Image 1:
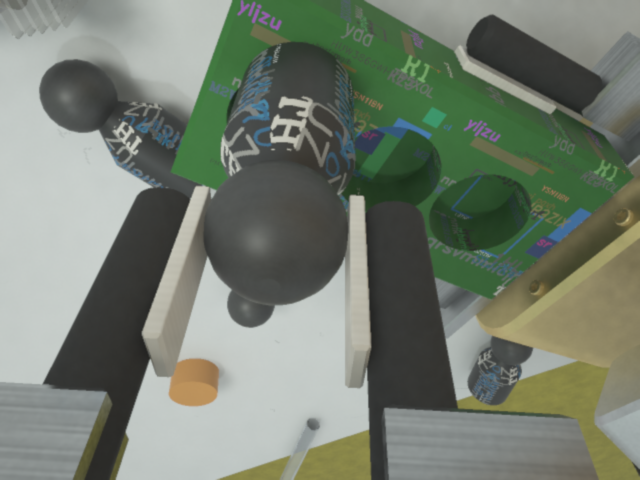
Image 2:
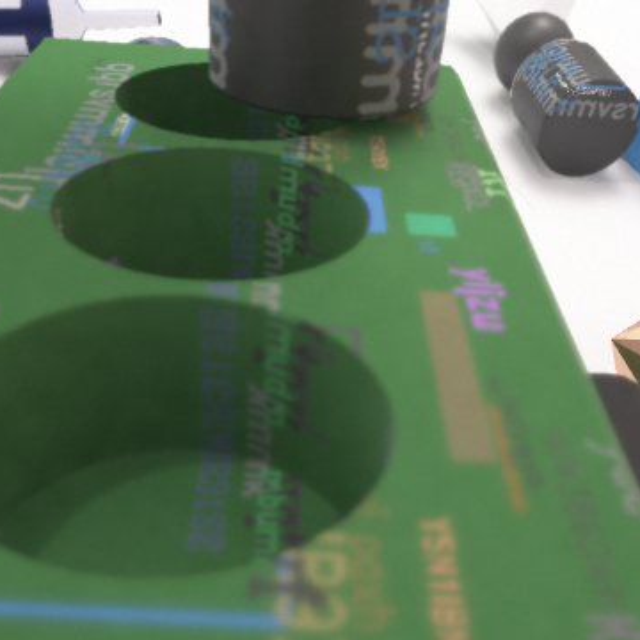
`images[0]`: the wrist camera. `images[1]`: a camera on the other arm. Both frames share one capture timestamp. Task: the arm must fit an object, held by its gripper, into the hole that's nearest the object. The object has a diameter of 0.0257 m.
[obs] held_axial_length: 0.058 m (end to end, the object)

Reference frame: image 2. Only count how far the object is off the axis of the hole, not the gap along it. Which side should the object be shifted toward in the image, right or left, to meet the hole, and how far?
Left, 9.6 mm
